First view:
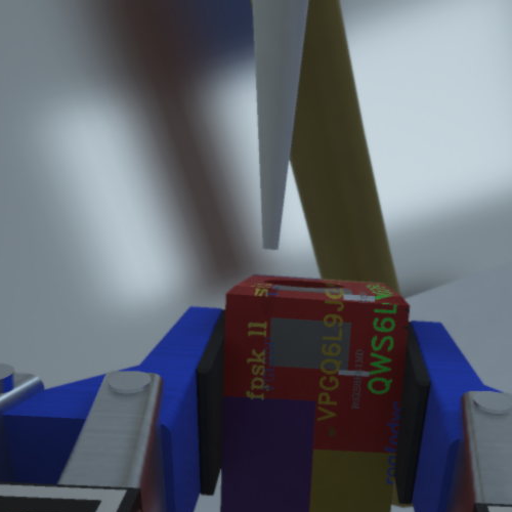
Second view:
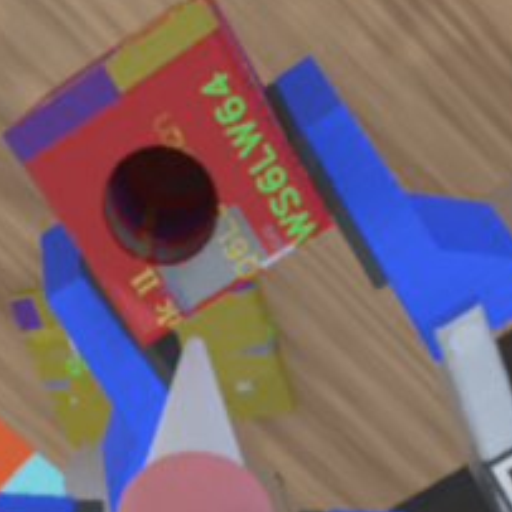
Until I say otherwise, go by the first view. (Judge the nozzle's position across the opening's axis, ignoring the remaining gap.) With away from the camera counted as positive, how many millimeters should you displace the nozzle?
14 mm
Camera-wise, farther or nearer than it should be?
Nearer
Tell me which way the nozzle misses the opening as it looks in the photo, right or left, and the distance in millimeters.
Left, 5 millimeters
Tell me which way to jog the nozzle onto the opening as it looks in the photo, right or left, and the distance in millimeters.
Right, 5 millimeters
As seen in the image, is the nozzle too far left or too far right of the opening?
Too far left
